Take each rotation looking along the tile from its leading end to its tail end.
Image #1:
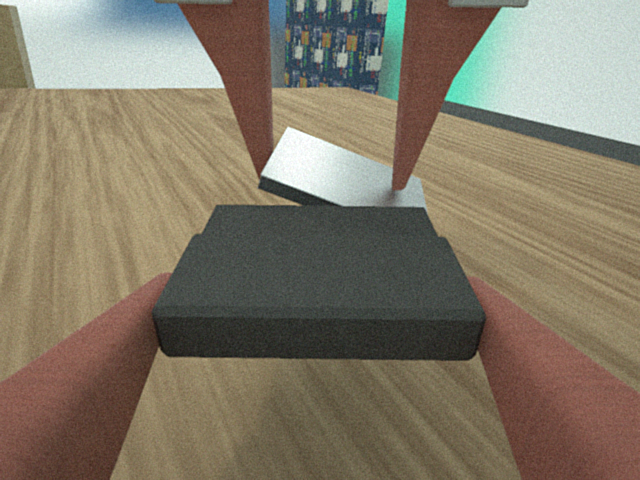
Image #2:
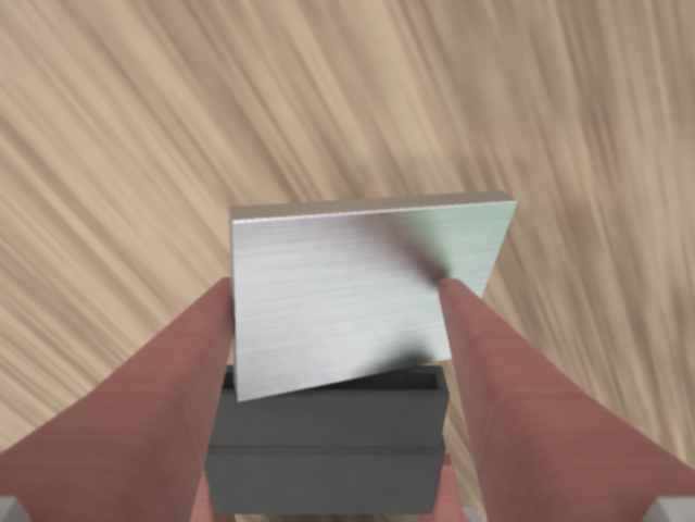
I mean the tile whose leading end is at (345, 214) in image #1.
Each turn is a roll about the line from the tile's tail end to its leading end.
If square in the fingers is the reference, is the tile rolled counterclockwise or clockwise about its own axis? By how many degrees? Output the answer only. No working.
19° clockwise
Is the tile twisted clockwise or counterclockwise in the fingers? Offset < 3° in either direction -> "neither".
clockwise
